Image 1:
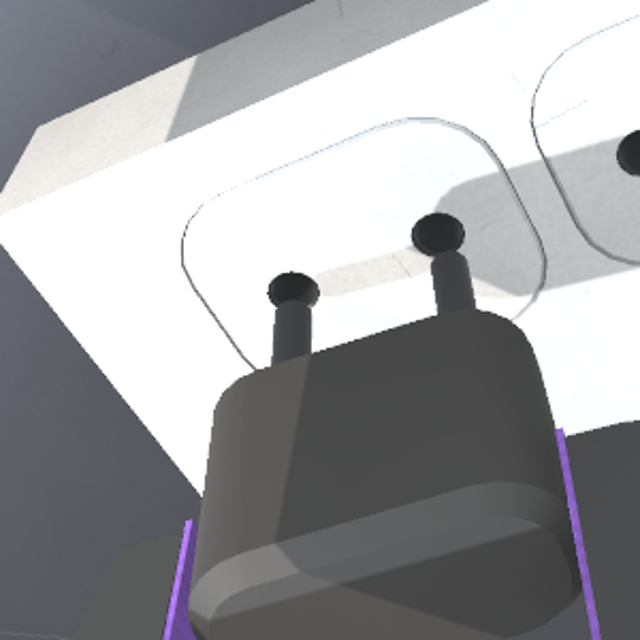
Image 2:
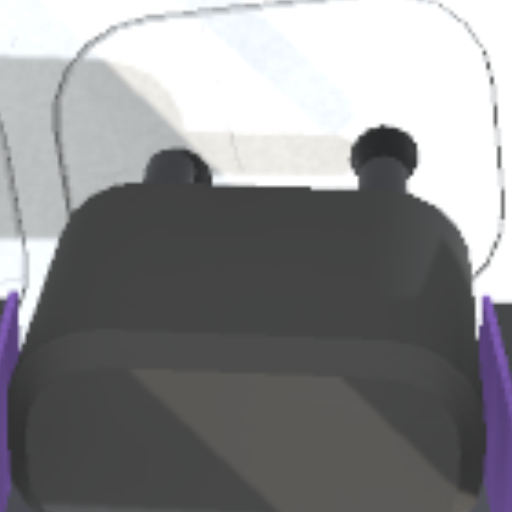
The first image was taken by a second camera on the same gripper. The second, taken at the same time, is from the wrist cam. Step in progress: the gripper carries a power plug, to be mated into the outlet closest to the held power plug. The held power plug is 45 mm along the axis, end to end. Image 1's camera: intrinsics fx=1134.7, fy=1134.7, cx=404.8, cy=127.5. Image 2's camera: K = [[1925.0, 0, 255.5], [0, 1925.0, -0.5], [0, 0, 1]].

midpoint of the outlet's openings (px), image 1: (364, 264)
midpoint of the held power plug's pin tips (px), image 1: (370, 288)
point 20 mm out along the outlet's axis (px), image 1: (360, 379)
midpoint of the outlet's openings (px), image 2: (280, 168)
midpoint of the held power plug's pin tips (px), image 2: (277, 172)
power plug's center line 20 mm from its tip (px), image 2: (263, 280)
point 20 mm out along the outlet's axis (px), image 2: (283, 267)
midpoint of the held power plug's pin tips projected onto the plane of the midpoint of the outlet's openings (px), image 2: (276, 157)
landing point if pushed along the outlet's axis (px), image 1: (371, 270)
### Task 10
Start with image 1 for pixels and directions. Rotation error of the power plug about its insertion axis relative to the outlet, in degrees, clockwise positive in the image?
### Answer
+7
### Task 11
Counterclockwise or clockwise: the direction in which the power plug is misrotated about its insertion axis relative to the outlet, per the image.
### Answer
clockwise
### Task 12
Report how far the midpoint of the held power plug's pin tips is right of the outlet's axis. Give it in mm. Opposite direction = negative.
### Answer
0.8
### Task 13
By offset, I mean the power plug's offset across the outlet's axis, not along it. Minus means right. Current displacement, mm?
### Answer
-0.8 mm
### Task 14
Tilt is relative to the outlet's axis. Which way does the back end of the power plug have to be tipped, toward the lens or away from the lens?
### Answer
Away from the lens
